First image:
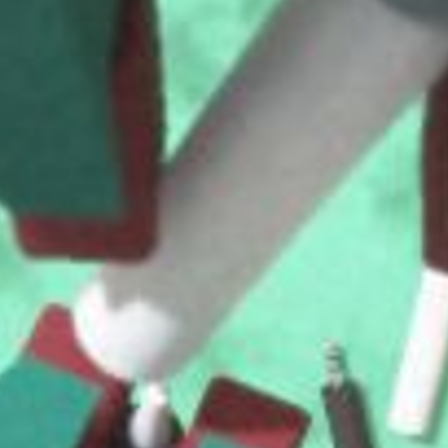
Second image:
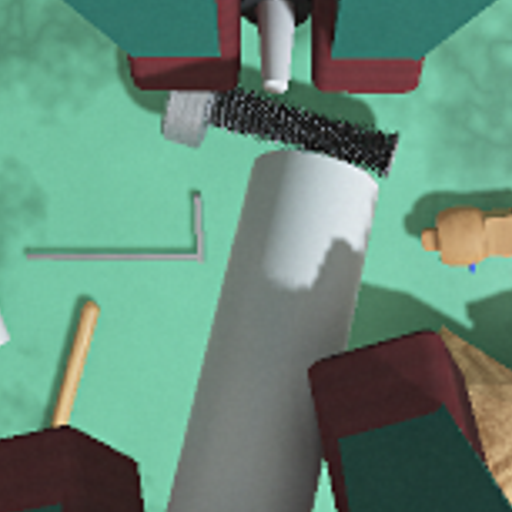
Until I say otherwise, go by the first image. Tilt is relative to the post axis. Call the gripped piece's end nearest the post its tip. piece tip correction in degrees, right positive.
13.3

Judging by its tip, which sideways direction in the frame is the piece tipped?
Left

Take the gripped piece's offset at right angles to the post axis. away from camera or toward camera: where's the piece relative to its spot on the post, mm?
away from camera, 1.6 mm

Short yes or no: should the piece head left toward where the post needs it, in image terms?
No

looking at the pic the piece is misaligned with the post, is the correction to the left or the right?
to the right

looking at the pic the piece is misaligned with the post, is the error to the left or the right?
to the left

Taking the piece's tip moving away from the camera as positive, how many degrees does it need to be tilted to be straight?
2.7°
